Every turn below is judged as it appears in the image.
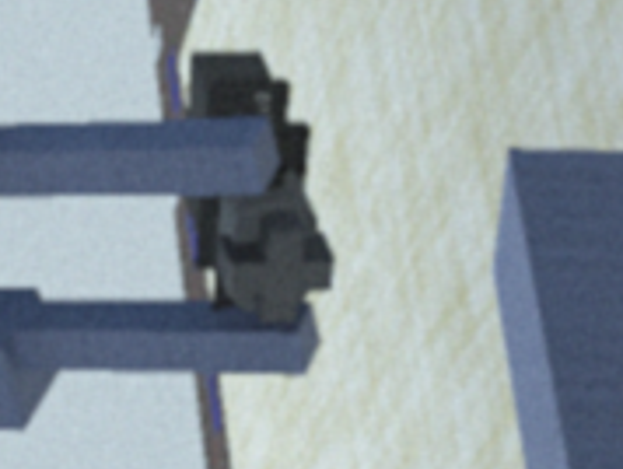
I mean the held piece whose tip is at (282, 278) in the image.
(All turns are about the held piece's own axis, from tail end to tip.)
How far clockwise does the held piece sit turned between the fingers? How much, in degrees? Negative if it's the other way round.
16.1
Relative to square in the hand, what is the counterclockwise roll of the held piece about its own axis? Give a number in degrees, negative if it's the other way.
-16.1
